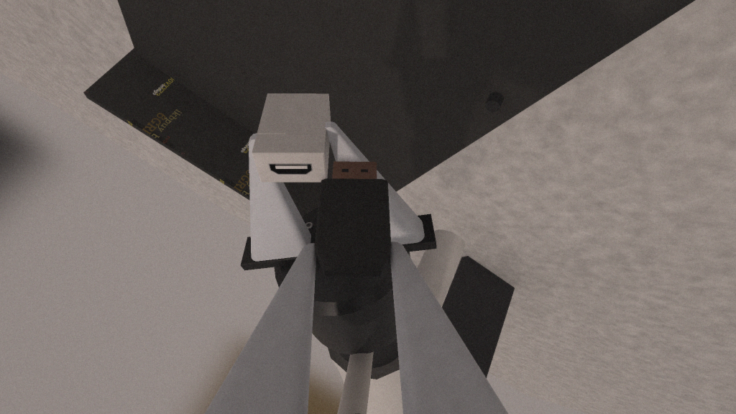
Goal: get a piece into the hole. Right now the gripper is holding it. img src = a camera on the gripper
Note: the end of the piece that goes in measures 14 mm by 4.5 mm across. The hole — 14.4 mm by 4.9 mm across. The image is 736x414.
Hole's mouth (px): [291, 169]
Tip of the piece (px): [355, 165]
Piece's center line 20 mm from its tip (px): [353, 214]
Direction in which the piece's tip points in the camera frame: [0.00, -0.79, 0.61]
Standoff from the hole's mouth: 4.7 mm
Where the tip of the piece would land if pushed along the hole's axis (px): [355, 156]

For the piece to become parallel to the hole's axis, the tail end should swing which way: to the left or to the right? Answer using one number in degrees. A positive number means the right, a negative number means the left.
1

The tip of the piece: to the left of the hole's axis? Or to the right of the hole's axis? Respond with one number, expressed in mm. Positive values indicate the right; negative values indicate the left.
21.5

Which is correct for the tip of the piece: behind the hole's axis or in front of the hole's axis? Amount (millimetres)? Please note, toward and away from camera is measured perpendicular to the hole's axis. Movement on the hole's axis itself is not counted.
9.3 mm in front

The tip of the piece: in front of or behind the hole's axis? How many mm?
9.3 mm in front
